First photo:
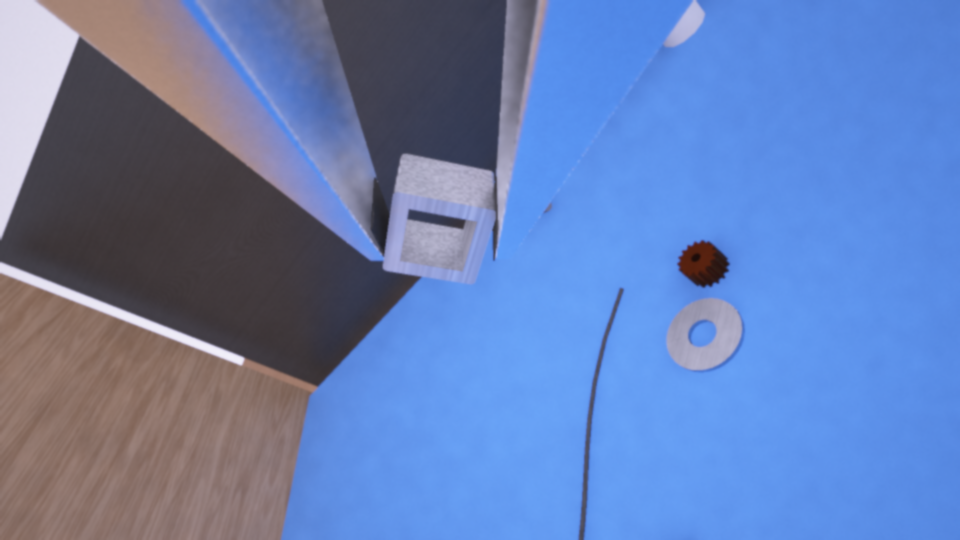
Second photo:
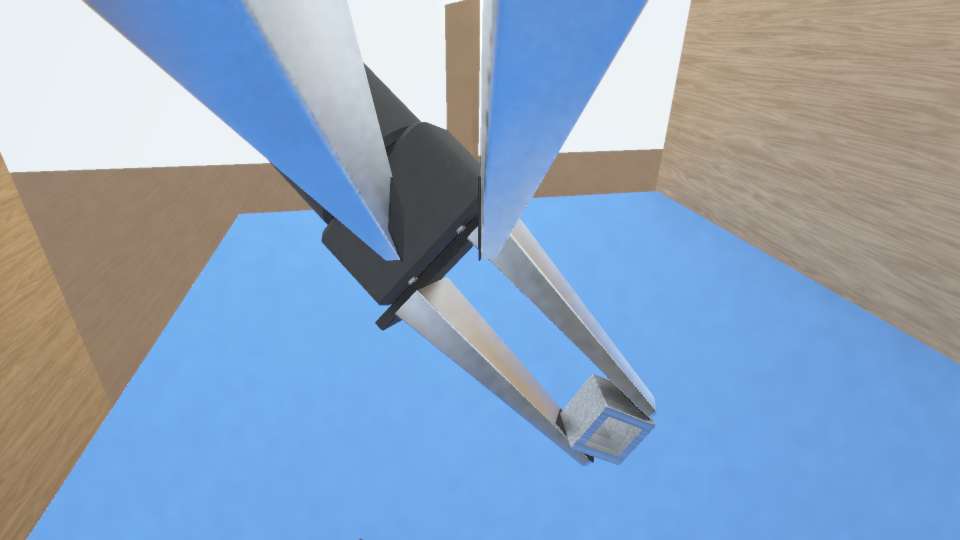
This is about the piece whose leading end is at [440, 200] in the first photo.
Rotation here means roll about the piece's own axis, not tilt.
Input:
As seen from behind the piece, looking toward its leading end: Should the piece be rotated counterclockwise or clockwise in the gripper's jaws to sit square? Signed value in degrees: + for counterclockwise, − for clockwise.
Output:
+14

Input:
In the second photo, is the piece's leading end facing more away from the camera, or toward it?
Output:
Toward

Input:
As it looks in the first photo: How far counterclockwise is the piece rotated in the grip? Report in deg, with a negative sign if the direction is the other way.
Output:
-14

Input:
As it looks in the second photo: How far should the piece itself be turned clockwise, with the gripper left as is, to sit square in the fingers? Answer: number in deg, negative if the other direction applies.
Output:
+14

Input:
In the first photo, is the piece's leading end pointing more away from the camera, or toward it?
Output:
Away

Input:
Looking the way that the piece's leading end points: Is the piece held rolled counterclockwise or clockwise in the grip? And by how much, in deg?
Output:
Clockwise, 14 deg
